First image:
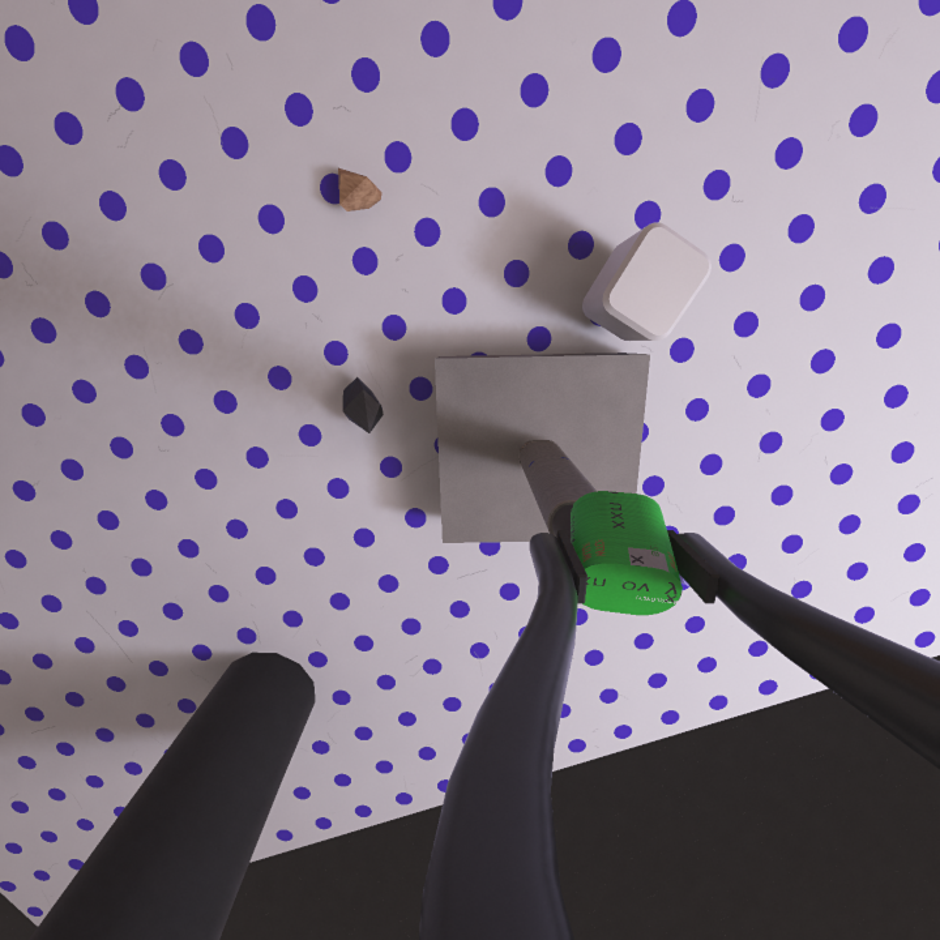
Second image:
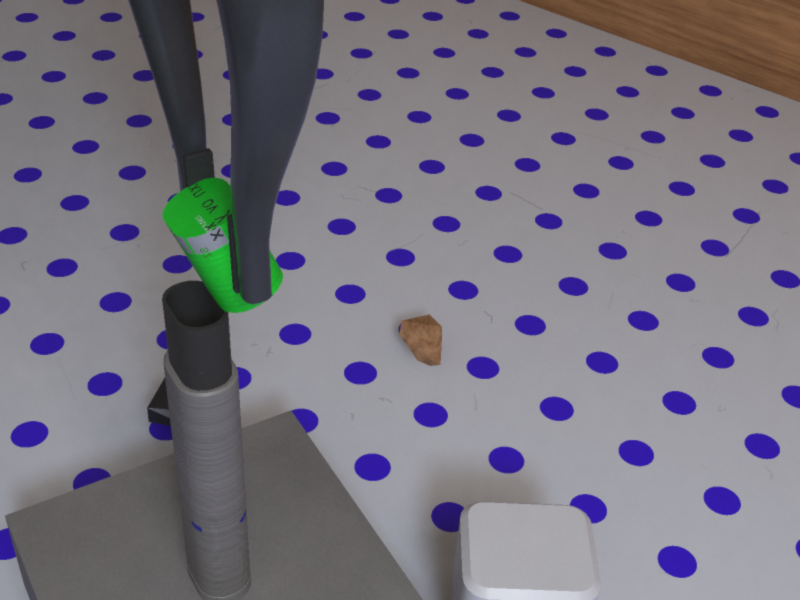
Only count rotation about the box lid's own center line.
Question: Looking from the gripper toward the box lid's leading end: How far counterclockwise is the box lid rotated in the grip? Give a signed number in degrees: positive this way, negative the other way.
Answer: 1.8
